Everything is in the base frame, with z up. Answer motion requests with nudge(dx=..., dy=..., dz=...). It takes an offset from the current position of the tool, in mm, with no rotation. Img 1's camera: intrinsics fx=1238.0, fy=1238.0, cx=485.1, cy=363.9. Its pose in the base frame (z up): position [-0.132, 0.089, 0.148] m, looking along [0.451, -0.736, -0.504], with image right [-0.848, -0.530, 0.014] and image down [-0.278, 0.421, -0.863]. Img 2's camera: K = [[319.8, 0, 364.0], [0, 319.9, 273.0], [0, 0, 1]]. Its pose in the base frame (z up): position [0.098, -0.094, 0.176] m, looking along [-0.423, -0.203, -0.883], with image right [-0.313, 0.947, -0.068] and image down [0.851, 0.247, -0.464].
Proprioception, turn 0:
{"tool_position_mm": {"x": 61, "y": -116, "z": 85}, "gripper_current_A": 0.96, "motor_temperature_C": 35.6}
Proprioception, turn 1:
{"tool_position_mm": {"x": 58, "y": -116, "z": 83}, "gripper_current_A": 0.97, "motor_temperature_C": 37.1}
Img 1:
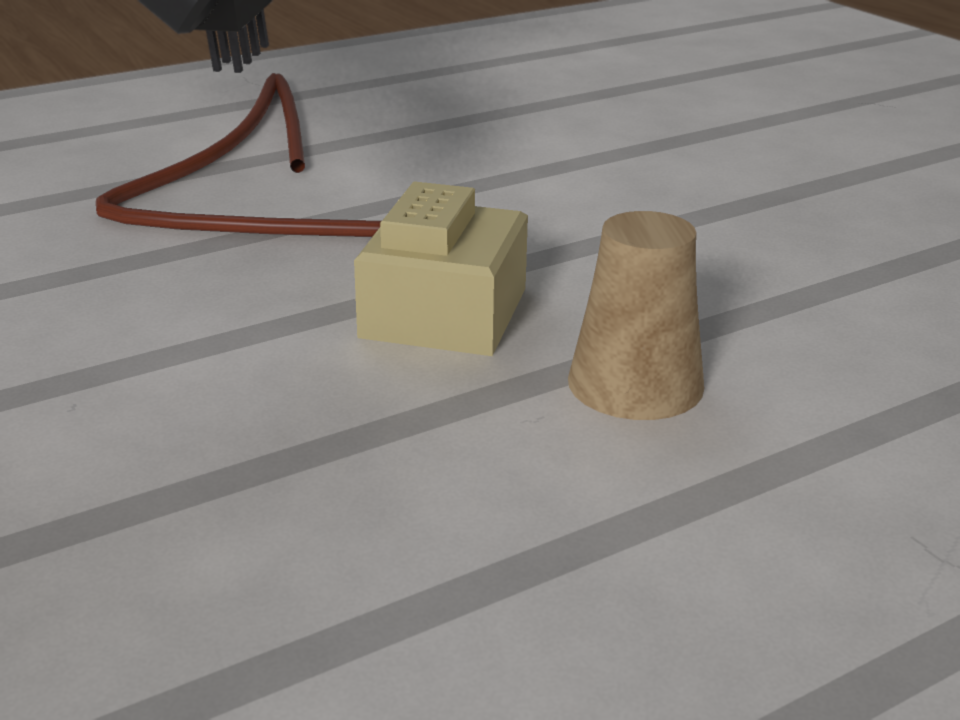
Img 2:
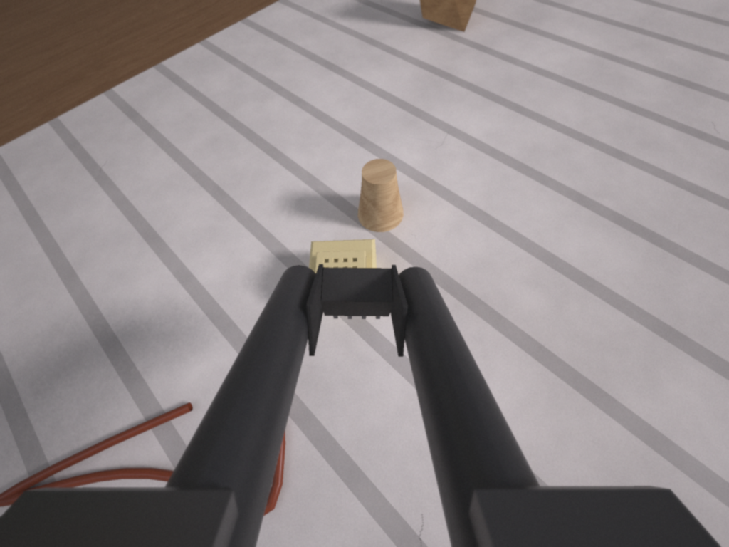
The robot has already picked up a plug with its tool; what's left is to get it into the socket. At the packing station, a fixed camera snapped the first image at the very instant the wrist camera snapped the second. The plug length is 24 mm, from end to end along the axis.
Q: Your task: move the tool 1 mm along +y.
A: nudge(dx=0, dy=1, dz=0)
